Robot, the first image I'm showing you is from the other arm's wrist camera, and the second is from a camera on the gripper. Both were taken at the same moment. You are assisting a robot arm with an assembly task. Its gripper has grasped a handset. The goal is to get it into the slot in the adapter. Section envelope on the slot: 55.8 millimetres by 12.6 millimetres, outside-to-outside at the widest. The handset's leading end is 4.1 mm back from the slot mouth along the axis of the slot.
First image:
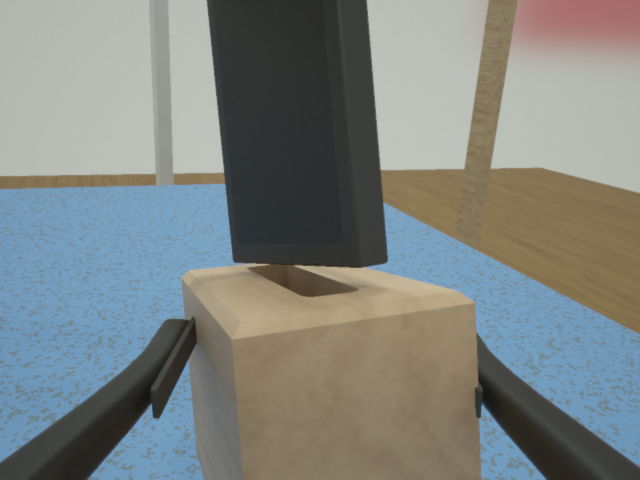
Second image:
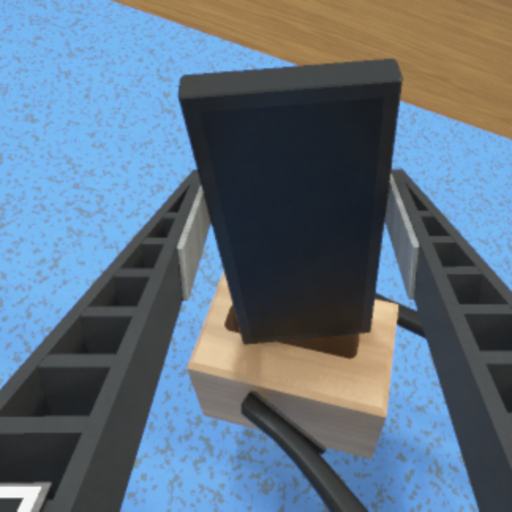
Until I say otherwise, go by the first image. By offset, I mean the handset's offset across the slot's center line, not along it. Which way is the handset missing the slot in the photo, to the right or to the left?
It's missing it to the right.

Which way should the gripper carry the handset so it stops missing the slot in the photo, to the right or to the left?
It should carry it to the left.

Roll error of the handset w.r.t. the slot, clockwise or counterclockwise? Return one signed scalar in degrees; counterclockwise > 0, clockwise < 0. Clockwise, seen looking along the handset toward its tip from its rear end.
17.7

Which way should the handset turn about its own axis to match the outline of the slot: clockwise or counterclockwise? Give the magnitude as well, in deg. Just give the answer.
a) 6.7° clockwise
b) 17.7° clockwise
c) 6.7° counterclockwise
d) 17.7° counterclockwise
b

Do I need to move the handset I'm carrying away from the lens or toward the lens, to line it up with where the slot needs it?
I need to move it away from the lens.

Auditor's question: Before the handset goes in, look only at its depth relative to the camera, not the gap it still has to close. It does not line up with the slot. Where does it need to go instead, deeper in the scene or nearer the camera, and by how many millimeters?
Deeper in the scene, 6 mm

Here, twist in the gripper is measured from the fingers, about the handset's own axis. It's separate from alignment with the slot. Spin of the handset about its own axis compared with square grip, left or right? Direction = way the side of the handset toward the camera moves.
Right

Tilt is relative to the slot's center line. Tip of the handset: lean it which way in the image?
Left

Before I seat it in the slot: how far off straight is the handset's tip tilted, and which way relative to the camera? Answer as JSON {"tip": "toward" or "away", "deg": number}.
{"tip": "toward", "deg": 2.0}
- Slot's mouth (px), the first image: (293, 276)
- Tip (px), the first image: (299, 262)
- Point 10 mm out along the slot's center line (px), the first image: (290, 236)
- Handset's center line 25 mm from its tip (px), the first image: (290, 156)
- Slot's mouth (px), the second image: (291, 329)
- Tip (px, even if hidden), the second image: (306, 328)
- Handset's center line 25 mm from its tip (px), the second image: (304, 298)
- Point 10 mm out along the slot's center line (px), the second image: (291, 318)
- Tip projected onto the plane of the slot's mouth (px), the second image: (306, 333)
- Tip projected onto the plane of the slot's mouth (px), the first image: (300, 280)
